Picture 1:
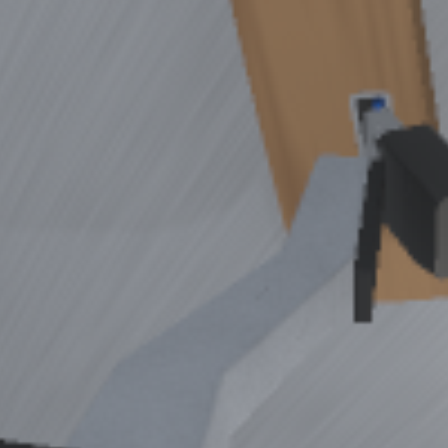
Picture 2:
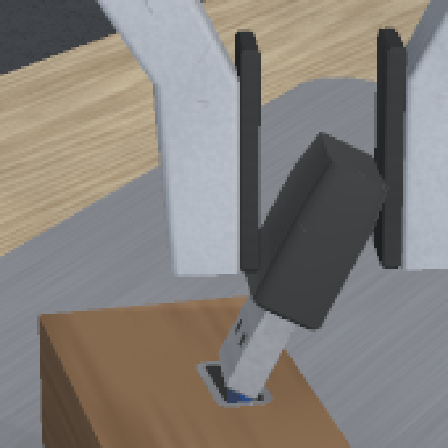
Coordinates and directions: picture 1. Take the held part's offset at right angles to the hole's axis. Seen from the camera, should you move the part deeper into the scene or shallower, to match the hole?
Shallower
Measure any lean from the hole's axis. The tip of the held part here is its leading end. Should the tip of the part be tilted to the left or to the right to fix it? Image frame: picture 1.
The tip should be tilted to the right.
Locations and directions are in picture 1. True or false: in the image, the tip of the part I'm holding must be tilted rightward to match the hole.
True
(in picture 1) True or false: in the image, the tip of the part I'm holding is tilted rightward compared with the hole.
False
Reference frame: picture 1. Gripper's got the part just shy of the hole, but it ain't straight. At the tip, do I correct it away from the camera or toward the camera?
Toward
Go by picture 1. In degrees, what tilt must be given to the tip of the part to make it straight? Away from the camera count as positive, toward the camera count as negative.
-6°
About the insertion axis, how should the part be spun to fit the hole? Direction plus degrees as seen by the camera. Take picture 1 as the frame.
CCW 10°
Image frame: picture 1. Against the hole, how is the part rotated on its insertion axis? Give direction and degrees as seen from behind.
Clockwise 10°
